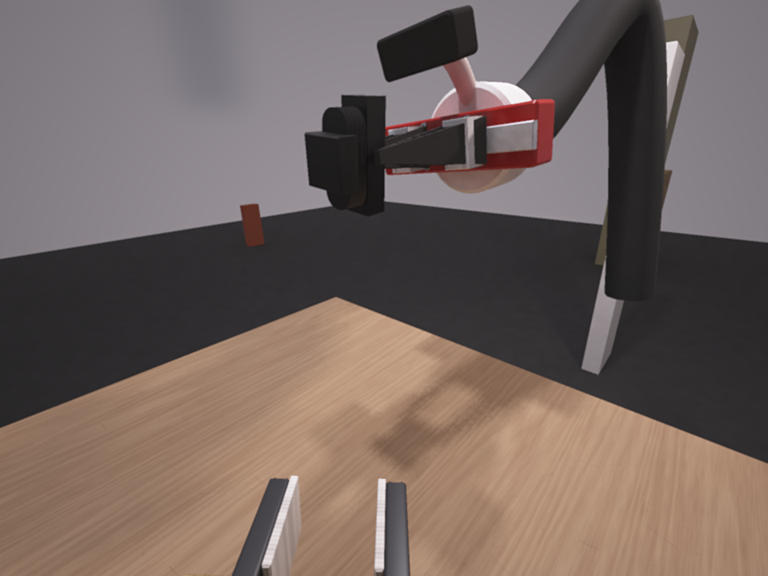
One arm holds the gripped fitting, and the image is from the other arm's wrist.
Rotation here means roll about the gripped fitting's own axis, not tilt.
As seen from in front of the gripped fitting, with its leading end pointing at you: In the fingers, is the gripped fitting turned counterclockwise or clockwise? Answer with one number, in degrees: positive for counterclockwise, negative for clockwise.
-11
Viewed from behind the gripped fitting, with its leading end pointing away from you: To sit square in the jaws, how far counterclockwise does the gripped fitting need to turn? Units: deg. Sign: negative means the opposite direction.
-11
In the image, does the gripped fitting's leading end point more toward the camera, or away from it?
Toward
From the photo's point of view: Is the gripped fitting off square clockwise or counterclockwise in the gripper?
Clockwise
